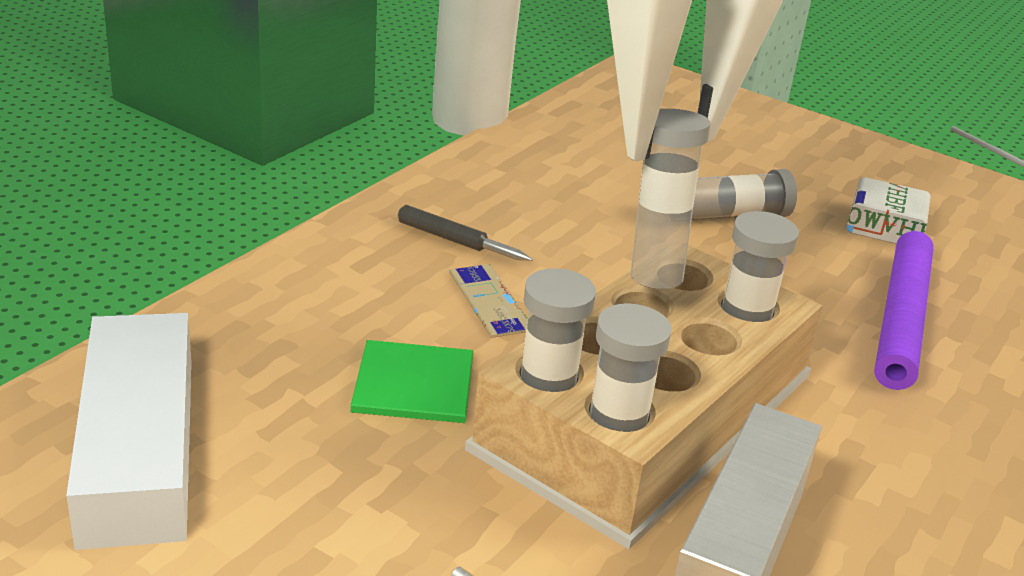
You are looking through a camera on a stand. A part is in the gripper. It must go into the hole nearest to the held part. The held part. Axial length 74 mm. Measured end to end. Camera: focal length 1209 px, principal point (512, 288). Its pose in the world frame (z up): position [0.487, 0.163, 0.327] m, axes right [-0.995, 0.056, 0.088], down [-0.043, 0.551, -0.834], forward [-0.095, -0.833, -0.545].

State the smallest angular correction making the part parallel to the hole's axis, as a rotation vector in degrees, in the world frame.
[-6, -1, 0]
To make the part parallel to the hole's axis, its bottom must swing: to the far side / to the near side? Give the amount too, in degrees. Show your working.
If it were straight, the part would be seen about 58° from end-on
It's seen about 64° from end-on
Its upper end leans 64 - 58 = 6° to the far side, so its bottom points to the near side
So: 6° to the far side
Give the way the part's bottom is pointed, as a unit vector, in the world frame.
[-0.03, 0.11, -0.99]
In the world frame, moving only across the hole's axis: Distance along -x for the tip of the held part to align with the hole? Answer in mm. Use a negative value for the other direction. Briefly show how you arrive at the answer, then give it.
Move right ≈ -4.1 mm, along [-0.97, 0.24, 0.00]
Move to the far side ≈ 4.6 mm, along [-0.24, -0.97, 0.00]
x: -4.1 × -0.97 + 4.6 × -0.24 = 2.9 mm
So: -2.9
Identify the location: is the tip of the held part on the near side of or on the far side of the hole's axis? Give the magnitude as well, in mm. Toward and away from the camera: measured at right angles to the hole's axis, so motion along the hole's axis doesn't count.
4.6 mm to the near side
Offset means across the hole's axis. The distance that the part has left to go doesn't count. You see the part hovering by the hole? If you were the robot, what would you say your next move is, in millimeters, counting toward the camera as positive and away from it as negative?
-4.6 mm
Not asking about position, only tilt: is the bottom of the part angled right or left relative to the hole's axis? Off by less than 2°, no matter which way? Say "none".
Right
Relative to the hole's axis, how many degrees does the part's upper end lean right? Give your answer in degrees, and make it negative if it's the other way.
-3
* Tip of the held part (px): (656, 278)
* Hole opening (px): (642, 303)
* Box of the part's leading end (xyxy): [633, 268, 680, 289]
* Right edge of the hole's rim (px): (669, 308)
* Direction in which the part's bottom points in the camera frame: [-0.06, 0.89, 0.45]
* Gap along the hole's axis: 17.1 mm
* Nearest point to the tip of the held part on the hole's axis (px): (648, 271)
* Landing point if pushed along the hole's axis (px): (650, 310)
